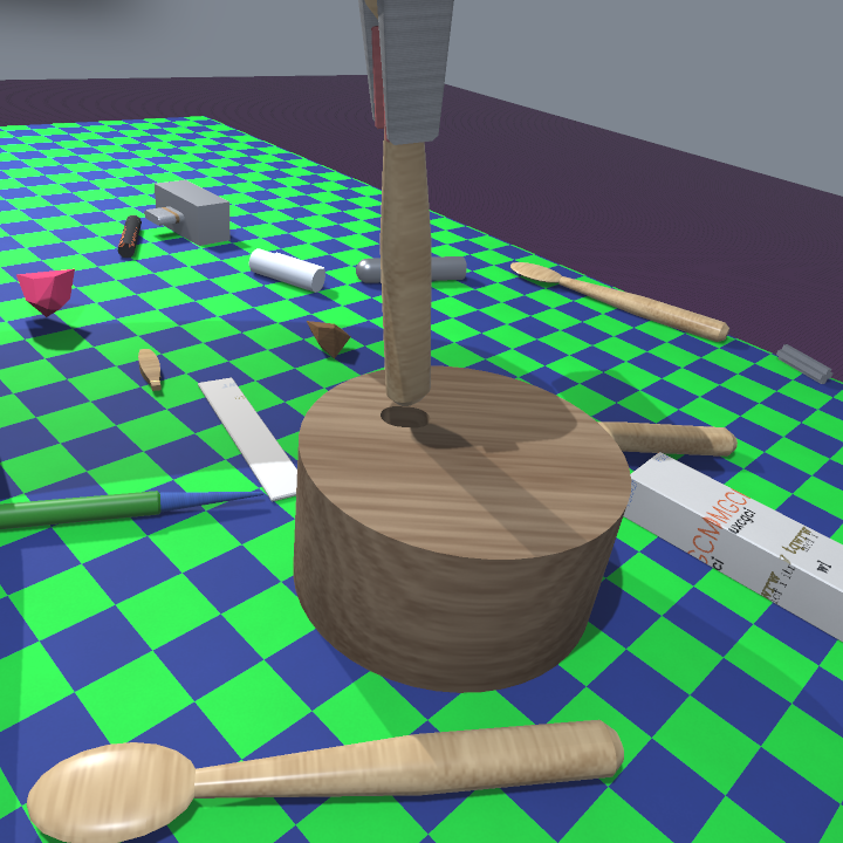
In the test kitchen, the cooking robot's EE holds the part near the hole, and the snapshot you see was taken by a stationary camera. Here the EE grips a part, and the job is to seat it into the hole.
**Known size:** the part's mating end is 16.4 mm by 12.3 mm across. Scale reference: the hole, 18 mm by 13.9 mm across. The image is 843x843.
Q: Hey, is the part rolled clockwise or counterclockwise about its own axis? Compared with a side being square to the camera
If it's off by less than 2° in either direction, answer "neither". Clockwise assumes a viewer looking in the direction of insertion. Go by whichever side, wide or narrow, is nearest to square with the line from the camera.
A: Counterclockwise
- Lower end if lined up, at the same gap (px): (407, 401)

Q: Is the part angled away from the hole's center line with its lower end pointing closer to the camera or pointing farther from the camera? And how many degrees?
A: Farther, 8°

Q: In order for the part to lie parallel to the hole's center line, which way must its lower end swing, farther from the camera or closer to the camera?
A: Closer

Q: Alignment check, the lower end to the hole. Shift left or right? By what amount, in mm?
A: Left, 0.2 mm

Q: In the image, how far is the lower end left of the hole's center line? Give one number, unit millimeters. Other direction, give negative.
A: -0.2

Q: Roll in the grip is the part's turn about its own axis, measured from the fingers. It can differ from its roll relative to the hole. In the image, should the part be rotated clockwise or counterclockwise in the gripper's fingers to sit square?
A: clockwise
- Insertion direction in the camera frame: [-0.12, 0.84, 0.53]
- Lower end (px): (408, 398)
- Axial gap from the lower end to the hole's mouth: 6.3 mm
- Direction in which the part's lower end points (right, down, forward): [0.00, 0.77, 0.64]
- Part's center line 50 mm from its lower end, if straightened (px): (425, 265)
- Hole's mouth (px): (405, 416)
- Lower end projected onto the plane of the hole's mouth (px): (406, 413)

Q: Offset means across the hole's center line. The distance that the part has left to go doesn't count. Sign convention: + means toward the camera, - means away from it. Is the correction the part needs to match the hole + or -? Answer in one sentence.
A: The correction is +.

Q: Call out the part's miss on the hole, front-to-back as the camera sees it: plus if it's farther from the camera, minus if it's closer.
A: +2.3 mm
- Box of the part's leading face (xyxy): [395, 391, 421, 406]

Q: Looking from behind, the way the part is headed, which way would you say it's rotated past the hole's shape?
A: Counterclockwise.

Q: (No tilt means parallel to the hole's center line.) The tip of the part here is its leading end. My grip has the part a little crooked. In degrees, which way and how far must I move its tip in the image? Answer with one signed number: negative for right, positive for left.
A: 7°

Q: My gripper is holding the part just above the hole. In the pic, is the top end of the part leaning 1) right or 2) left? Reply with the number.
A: 2
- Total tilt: 10°
